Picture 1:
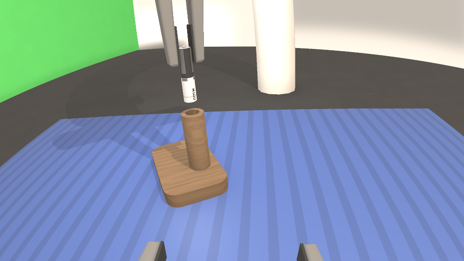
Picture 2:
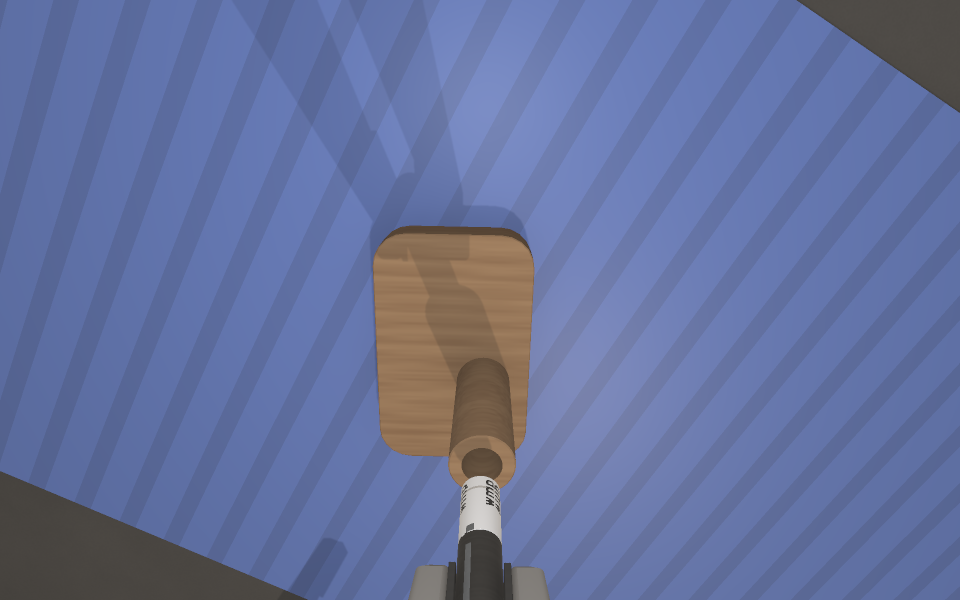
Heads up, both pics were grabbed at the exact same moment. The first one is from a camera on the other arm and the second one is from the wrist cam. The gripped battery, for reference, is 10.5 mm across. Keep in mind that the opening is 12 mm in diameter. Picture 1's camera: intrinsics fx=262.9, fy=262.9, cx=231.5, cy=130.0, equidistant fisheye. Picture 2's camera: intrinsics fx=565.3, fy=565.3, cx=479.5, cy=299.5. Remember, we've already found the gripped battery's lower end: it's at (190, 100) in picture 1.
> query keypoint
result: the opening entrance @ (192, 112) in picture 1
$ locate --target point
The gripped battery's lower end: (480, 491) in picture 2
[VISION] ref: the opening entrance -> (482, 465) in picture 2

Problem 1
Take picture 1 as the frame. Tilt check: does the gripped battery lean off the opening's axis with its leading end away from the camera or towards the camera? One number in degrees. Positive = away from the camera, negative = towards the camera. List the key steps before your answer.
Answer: If it were straight, the gripped battery would be seen about 71° from end-on
It's seen about 71° from end-on
Its rear end leans 71 - 71 = 0°
So: 0
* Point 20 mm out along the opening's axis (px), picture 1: (189, 89)
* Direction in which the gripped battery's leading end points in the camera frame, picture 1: [0.07, 0.89, 0.44]
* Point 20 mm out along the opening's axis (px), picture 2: (481, 512)
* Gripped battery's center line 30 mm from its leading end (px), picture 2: (479, 578)
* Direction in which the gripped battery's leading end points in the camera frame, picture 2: [0.01, -0.33, 0.94]
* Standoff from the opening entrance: 10.7 mm
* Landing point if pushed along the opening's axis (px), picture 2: (481, 467)
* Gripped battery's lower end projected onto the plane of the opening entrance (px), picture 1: (192, 112)
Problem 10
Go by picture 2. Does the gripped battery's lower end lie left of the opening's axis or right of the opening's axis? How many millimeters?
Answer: Left, 0.3 mm
